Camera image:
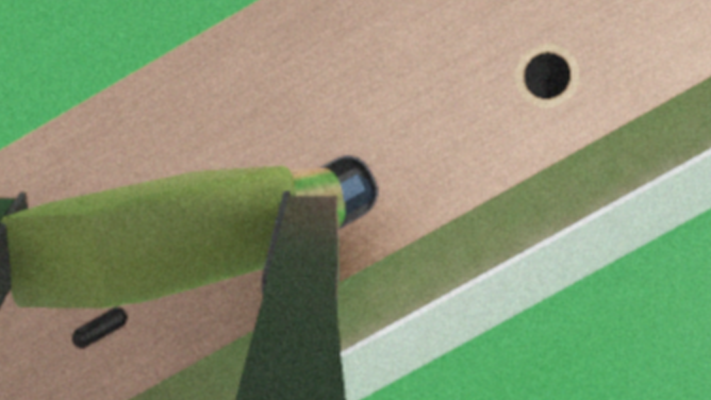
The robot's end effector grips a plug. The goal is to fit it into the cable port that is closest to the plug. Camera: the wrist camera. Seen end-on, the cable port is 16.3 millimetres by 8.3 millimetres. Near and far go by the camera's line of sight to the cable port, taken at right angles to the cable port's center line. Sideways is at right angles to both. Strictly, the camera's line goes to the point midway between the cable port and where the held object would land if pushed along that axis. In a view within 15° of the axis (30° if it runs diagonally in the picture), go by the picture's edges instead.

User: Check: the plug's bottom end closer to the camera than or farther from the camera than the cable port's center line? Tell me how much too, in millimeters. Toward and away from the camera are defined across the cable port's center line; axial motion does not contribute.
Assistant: closer, 3.8 mm

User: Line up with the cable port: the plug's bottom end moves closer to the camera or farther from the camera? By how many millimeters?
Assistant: farther, 3.8 mm

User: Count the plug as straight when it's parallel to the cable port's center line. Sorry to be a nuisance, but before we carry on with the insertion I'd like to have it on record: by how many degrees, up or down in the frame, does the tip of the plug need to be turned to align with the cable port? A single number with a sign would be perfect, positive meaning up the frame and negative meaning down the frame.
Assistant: -26.0°

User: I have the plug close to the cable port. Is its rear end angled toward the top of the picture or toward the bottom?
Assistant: Bottom

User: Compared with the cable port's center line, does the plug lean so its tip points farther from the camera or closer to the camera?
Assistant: closer

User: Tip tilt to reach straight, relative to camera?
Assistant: 23.0° away from the camera.

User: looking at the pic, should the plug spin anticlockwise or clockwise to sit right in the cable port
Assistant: anticlockwise

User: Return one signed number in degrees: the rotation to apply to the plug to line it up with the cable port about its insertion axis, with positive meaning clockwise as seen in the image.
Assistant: -26.5

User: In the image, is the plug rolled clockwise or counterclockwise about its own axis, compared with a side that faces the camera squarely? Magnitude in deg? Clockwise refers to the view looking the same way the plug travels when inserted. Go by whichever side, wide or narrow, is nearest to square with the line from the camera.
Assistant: clockwise, 7.8°

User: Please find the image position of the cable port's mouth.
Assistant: (319, 203)

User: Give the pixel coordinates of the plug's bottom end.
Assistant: (300, 200)

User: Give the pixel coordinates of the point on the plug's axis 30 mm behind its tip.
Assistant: (106, 248)

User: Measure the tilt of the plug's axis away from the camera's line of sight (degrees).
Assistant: 47.5°

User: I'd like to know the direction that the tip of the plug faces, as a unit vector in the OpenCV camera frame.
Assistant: [0.63, -0.20, 0.75]

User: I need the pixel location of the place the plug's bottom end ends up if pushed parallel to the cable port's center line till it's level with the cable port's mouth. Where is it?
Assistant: (342, 218)
